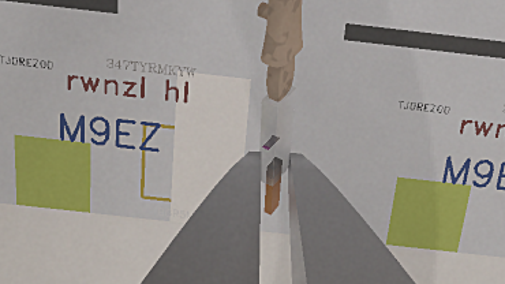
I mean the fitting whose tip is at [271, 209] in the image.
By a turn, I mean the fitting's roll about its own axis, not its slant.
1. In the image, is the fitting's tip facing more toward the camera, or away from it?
away
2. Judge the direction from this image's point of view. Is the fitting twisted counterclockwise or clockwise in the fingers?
clockwise
